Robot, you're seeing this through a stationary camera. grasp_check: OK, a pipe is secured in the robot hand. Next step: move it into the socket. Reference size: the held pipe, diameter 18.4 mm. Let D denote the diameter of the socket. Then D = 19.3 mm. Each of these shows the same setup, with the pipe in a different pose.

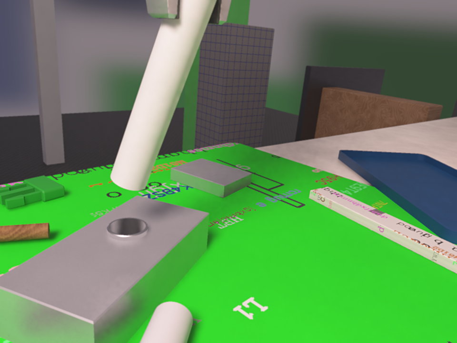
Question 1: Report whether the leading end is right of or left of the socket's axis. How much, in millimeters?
right, 0.5 mm

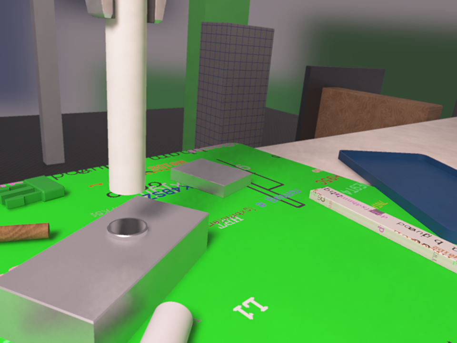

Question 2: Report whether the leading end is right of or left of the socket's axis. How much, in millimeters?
0.0 mm

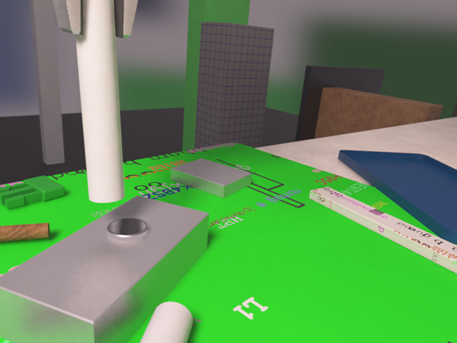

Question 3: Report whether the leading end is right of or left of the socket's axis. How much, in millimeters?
left, 10.6 mm

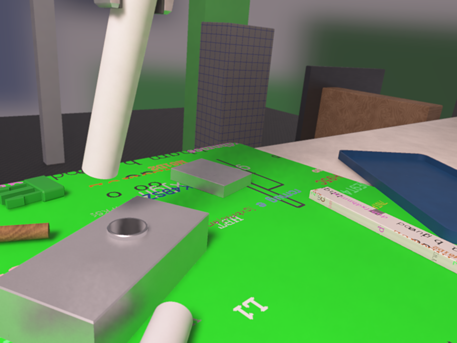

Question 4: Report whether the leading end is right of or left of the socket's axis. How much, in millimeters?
left, 13.8 mm

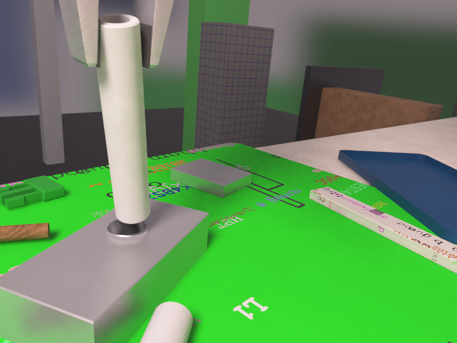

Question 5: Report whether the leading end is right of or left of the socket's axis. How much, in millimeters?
right, 2.8 mm

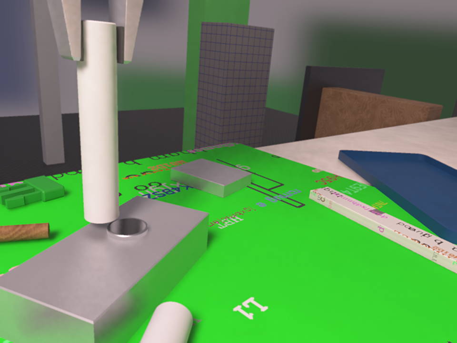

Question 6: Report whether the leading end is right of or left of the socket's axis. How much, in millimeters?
left, 13.6 mm

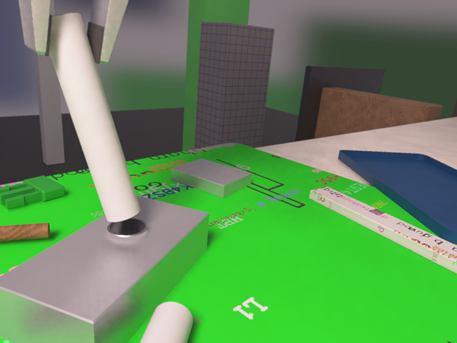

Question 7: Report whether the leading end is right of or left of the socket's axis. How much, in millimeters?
left, 2.1 mm

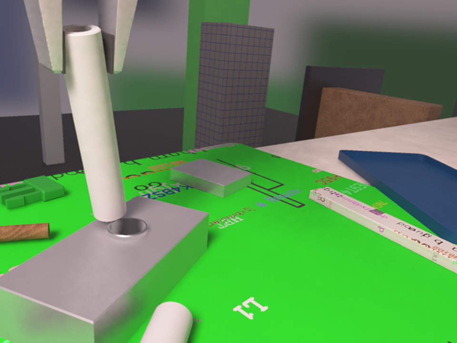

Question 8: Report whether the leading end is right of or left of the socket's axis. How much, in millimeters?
left, 9.4 mm
